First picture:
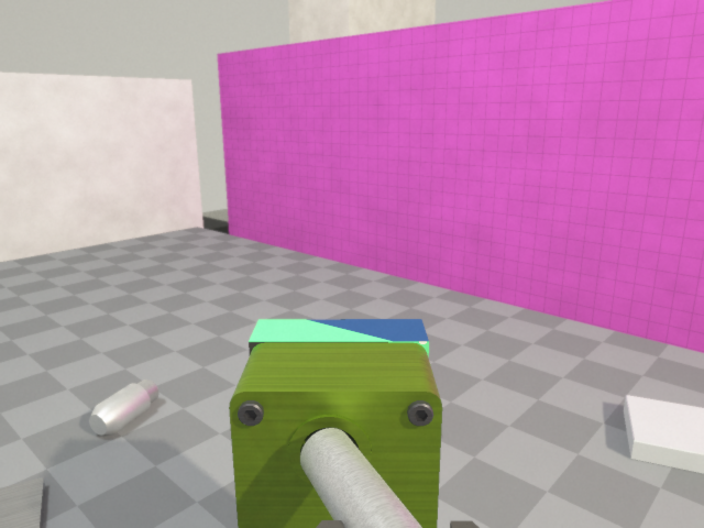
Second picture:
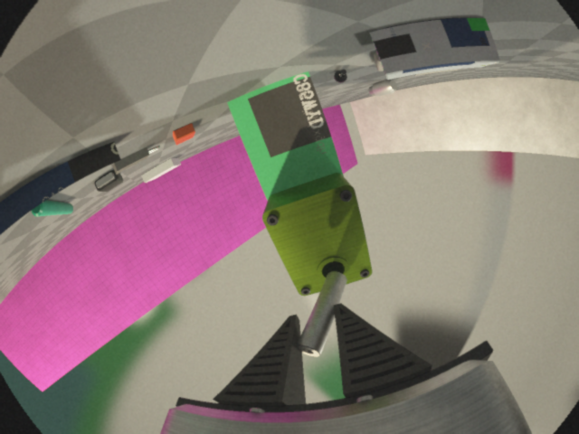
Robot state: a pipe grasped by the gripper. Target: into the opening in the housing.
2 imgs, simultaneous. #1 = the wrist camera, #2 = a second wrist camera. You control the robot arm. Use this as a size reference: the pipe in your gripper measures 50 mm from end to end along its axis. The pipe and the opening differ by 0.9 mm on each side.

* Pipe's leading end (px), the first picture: (325, 452)
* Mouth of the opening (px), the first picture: (329, 453)
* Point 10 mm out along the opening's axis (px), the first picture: (327, 480)
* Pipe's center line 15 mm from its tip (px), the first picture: (352, 490)
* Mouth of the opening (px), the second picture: (333, 270)
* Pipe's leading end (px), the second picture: (336, 278)
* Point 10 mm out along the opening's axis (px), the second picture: (335, 281)
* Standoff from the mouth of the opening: 5 mm
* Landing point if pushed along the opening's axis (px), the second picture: (335, 274)
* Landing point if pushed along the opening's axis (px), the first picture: (326, 441)
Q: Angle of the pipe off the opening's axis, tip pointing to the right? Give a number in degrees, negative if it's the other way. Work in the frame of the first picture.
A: -25.2
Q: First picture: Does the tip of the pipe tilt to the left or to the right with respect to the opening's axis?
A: Left
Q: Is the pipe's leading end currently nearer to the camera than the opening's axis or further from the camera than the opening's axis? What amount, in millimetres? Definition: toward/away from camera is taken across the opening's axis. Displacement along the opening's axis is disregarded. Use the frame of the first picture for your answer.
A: 3 mm nearer
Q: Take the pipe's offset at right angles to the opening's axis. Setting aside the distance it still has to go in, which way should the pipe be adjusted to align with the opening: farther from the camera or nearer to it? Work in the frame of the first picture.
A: Farther
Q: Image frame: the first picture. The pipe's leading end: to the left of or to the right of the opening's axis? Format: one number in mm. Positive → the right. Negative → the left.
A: -1
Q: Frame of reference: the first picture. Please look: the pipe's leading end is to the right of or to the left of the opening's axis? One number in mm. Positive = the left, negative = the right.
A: 1
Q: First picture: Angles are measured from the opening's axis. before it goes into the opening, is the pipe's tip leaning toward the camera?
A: no
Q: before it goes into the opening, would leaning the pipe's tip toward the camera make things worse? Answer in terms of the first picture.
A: no
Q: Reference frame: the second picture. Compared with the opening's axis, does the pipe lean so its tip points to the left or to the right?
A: Right
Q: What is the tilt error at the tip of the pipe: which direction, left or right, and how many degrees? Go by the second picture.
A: Right, 25.2°
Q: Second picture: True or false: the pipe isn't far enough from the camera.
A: False
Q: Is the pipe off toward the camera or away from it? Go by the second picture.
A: away
